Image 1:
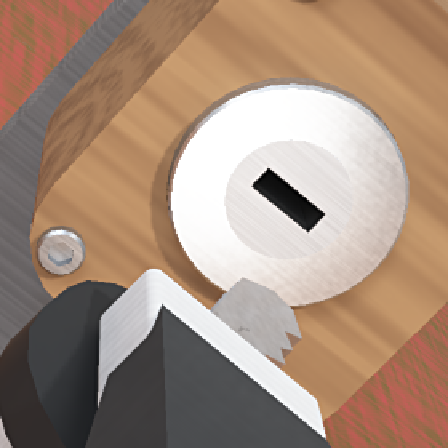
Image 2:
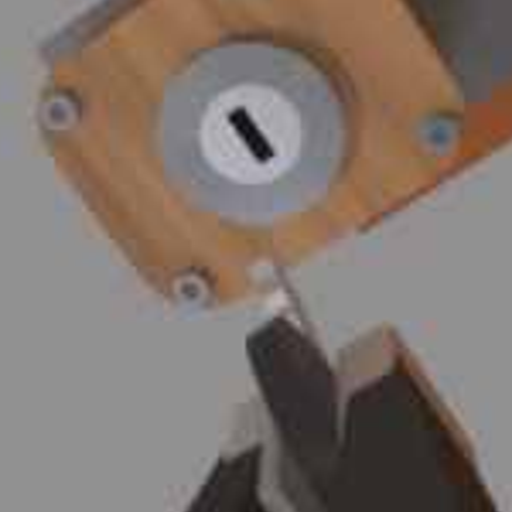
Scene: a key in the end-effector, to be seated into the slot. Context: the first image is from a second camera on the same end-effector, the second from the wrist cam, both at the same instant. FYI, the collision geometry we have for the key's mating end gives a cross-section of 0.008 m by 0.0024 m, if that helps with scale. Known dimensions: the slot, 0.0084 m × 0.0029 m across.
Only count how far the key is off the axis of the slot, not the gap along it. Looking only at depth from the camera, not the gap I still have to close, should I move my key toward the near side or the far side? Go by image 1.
Toward the far side.
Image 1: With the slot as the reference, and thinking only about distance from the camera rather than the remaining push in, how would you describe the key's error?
Closer to the camera than the target
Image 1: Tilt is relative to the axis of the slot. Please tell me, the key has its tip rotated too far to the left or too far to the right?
Too far to the right.
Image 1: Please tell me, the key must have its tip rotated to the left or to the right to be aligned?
To the left.
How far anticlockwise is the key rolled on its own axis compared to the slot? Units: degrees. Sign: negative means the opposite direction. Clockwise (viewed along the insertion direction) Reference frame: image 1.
-1
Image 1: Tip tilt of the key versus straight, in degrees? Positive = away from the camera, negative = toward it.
+11°
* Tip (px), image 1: (273, 309)
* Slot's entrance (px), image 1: (288, 200)
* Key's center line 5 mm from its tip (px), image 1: (260, 327)
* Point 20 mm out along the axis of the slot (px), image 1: (309, 277)
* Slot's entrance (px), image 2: (251, 135)
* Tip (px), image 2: (265, 265)
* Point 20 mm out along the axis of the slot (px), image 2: (240, 180)
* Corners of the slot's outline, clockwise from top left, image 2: (224, 115), (242, 104), (277, 154), (259, 165)
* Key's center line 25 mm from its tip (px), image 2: (327, 408)
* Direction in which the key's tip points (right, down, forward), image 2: [-0.25, -0.49, 0.83]
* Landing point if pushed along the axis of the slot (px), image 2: (278, 170)
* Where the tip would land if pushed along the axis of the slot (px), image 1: (244, 167)
